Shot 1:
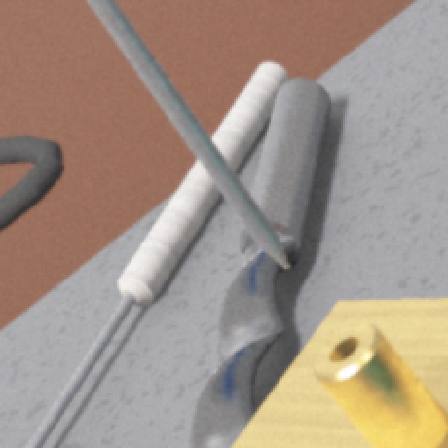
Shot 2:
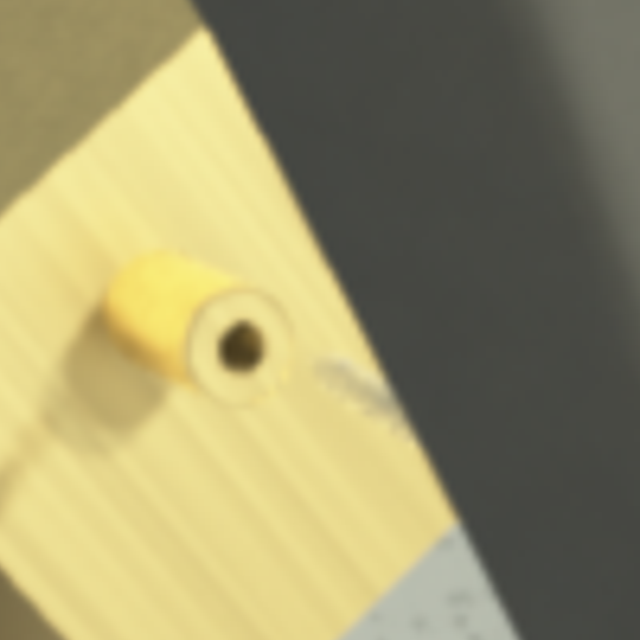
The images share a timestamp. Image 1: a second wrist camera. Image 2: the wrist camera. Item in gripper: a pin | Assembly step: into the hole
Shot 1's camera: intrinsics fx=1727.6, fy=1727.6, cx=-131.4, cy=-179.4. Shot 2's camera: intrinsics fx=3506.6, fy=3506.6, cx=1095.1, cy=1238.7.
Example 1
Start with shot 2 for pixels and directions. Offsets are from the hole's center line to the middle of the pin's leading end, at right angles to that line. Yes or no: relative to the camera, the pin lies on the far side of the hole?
No

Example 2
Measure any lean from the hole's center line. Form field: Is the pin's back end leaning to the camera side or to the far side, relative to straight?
The back end leans 2.1° to the camera side.

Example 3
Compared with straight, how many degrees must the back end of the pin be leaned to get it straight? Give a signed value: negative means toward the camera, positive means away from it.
+2.1°

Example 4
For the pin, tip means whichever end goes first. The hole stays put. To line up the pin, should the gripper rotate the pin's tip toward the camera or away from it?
Rotate the tip 2.1° toward the camera.

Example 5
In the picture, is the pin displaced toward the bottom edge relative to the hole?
No

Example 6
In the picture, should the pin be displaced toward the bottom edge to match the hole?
Yes

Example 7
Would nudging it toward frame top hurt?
Yes

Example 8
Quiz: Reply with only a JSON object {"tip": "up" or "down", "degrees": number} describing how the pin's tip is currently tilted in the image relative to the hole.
{"tip": "up", "degrees": 4.2}

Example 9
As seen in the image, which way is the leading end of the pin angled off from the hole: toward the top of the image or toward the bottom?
top
